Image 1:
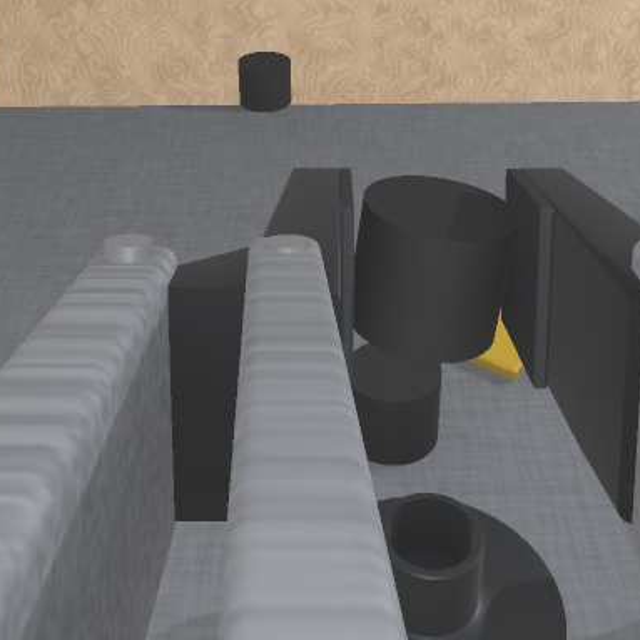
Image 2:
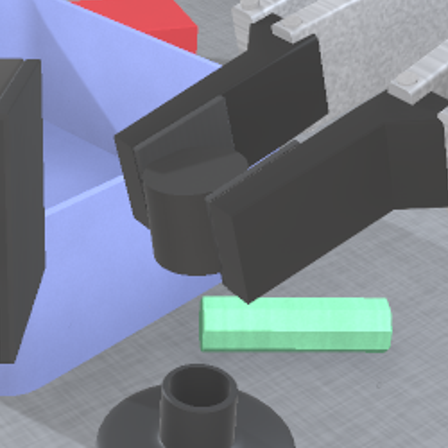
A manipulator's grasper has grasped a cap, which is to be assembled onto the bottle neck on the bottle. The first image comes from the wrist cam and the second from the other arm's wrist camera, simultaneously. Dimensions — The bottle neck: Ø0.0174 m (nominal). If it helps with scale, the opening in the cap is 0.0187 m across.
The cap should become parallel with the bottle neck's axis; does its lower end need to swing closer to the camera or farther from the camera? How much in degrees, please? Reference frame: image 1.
7° farther
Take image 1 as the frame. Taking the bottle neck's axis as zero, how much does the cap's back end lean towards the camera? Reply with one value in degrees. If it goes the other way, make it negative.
-7
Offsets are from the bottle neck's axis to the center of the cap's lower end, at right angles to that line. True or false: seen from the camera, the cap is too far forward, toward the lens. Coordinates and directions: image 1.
False
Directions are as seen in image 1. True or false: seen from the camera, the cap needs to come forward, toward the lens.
True
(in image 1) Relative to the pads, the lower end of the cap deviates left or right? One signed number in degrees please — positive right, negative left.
-7
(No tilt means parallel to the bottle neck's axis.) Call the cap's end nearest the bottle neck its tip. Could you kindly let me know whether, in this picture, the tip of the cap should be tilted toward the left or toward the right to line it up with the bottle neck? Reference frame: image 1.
The tip should be tilted toward the right.
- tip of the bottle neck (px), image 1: [430, 532]
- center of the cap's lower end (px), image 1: [419, 322]
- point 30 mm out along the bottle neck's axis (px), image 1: [440, 387]
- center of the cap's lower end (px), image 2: [205, 248]
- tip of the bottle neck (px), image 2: [199, 386]
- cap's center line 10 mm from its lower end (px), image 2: [200, 207]
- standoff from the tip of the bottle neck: 39.2 mm
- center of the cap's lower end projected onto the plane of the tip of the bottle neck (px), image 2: [195, 399]
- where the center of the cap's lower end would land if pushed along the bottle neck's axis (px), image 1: [410, 515]
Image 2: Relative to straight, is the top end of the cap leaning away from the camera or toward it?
It leans 2 degrees away from the camera.
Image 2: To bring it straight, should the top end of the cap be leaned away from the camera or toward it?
Lean it 2 degrees toward the camera.
